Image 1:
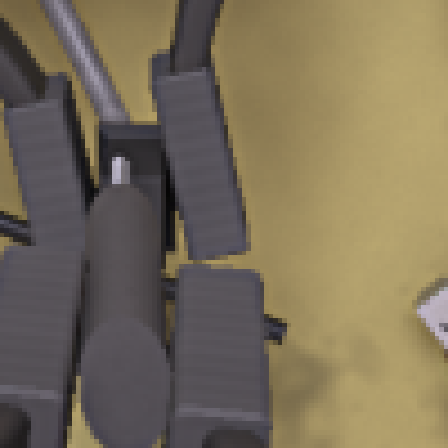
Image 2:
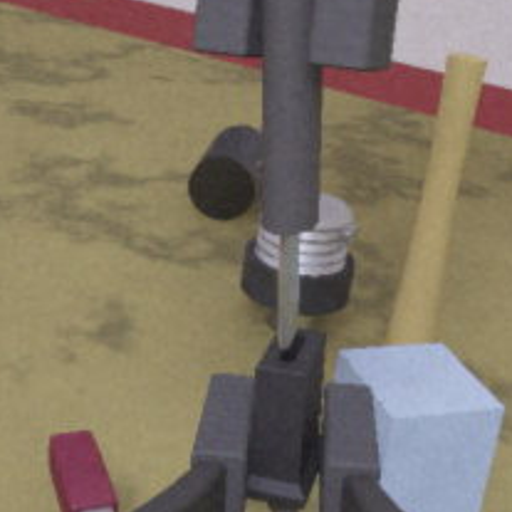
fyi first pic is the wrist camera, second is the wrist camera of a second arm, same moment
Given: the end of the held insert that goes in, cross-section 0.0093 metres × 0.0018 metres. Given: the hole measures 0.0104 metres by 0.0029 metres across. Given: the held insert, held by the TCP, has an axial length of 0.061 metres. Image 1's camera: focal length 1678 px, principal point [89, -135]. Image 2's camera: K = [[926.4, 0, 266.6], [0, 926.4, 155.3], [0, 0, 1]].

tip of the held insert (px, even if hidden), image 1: [121, 187]
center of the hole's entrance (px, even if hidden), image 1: [131, 236]
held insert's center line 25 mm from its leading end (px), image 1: [122, 253]
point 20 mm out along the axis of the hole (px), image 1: [126, 288]
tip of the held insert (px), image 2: [287, 339]
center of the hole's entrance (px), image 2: [292, 347]
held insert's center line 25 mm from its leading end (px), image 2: [290, 188]
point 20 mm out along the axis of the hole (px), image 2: [299, 237]
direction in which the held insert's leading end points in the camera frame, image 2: [-0.01, 0.97, 0.26]
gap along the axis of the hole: 6 mm
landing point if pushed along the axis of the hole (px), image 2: [285, 372]
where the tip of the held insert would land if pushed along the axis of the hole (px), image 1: [123, 175]
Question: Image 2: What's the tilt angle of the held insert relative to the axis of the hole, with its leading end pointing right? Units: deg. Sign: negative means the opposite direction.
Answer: 2
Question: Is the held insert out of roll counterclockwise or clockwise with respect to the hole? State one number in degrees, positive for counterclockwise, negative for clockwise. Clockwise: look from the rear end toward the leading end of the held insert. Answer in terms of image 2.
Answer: 3
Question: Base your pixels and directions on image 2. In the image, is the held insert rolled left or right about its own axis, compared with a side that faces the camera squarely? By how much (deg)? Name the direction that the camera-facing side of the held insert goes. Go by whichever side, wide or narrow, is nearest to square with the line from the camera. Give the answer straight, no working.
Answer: left, 11 degrees
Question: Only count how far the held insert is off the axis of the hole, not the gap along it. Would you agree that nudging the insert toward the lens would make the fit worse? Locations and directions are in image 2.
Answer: Yes
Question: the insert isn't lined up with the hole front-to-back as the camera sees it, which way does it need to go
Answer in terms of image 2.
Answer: back, away from the camera
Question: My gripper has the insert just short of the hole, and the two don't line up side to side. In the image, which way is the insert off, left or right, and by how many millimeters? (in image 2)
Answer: Left, 1 mm
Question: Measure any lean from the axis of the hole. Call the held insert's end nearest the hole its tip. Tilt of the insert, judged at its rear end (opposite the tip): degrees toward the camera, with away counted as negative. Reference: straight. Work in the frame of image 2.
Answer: -2°
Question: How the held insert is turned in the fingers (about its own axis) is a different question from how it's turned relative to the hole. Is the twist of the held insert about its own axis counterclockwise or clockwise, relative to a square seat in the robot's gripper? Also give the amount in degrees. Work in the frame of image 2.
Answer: counterclockwise, 9 degrees
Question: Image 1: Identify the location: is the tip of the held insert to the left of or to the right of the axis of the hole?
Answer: left
